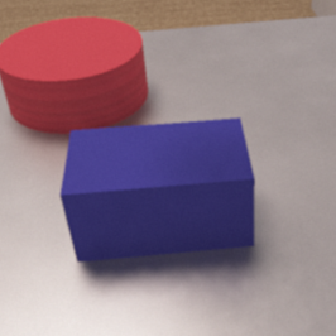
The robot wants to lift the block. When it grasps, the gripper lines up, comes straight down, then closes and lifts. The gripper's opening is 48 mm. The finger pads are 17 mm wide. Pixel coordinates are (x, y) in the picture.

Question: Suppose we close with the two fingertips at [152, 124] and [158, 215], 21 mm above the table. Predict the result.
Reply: It's held firmly, and lifts cleanly.
